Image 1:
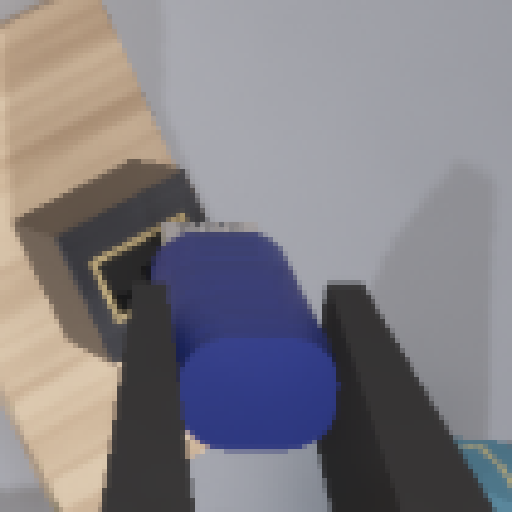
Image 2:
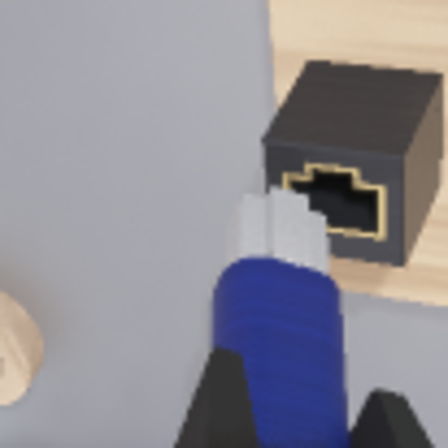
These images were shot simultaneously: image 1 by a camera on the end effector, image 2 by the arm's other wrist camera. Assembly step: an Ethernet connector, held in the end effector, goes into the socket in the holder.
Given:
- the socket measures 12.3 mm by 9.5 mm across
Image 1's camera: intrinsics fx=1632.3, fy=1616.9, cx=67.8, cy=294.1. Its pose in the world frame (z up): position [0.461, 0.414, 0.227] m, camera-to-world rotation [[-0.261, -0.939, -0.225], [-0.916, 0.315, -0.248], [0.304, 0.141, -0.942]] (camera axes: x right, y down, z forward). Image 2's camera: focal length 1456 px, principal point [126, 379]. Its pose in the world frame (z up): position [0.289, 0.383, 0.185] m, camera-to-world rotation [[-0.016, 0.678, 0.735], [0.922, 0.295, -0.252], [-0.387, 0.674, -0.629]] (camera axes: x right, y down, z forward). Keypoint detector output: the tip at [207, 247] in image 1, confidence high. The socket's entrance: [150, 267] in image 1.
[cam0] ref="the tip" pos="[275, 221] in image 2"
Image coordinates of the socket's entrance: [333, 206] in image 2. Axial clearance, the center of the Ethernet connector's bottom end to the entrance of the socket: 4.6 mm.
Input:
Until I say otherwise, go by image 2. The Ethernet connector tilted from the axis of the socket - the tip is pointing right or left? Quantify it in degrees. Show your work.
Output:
Tip at [275, 221]
30 mm back along its center line: [277, 377]
If it were straight, that would be at [194, 371]
The difference has a component of 75.9 px right
At about 8.43 px/mm, that's 75.9 / 8.43 = 9.0 mm
Its tail end leans asin(9.0 / 30) = 17° that way, so its tip points left
Answer: 17 deg left

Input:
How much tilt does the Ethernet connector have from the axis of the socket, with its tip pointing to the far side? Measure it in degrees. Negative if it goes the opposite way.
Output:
8

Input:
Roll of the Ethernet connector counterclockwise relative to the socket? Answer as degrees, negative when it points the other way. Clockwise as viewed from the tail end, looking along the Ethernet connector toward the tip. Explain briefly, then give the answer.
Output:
Across its tip, its midline runs from [234, 210] to [316, 232]
Matched to the socket, that would run from [232, 224] to [319, 218]
So it's rolled about 24° clockwise
Answer: -24

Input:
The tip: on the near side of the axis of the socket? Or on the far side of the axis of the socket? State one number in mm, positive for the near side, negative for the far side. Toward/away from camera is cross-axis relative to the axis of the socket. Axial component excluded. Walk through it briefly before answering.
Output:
Image 2: tip at [275, 221], socket at [333, 206]
Image 1: tip at [207, 247], socket at [150, 267]
Let g be the gap along the axis, d the offset away from image 2's camera, and s the offset to the right in image 2
s ≈ -5.9 mm
In image 2 it looks 5.1 mm out along the axis: 0.66 g + 0.75 d + 0.02 s = 5.1
In image 1 it looks -4.8 mm across the axis (down is positive): -0.93 d + 0.37 s = -4.8
Solving: g = 4.7 mm, d = 2.8 mm
Answer: -2.8
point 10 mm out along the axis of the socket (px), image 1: [179, 278]
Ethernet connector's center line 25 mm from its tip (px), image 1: [227, 304]
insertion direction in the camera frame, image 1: [-0.30, -0.14, 0.94]
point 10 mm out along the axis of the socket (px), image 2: [310, 252]
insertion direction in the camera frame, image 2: [0.39, -0.67, 0.63]
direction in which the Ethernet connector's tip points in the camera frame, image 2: [0.07, -0.70, 0.71]
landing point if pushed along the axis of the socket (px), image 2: [286, 200]
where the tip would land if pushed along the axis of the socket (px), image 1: [193, 242]
